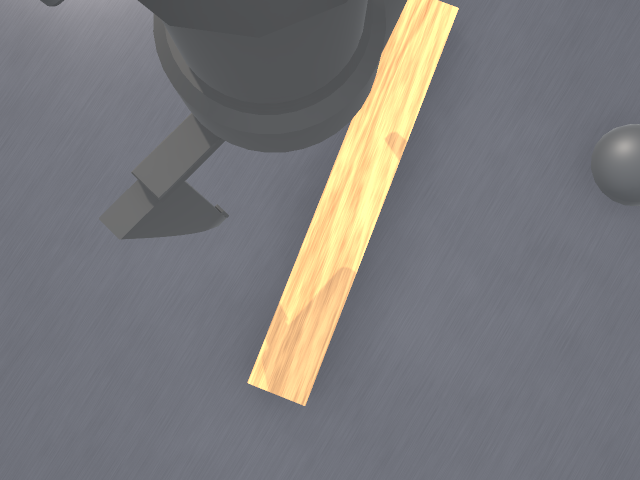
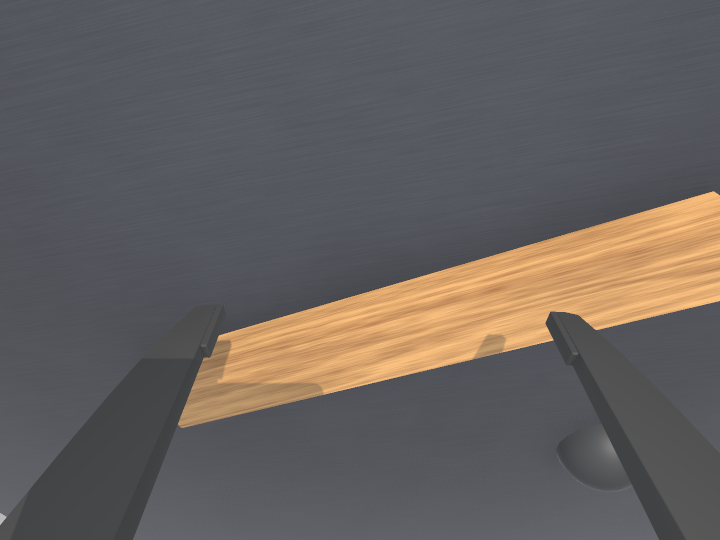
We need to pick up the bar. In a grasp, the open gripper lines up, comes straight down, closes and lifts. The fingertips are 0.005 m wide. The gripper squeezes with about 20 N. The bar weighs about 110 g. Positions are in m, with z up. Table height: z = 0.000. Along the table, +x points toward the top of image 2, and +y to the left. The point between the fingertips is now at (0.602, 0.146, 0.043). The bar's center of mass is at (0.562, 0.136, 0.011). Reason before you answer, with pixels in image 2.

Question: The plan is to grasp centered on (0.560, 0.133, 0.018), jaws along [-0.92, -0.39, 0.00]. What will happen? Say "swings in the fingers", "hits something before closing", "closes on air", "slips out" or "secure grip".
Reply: Open fingertips: (366, 254) and (443, 409)
Their height above the table: 0.018 m
Way in: clear.
The fingers overlap it by 0.003 m from their tips.
Width at the pads: 0.035 m
Once gripped, the pads press on it head-on.
Weight: about 110 g
Center of mass: (403, 329), 0.002 m horizontally from the middle of where it's gripped
The pads can hold that.
Answer: secure grip
